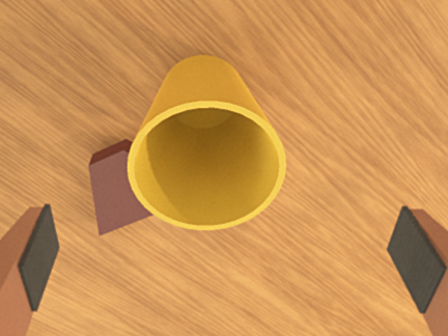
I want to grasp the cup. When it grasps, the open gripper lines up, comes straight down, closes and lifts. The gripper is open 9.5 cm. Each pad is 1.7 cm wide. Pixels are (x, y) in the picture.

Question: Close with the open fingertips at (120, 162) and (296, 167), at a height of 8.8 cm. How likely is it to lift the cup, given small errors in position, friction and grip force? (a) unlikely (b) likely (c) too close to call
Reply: b
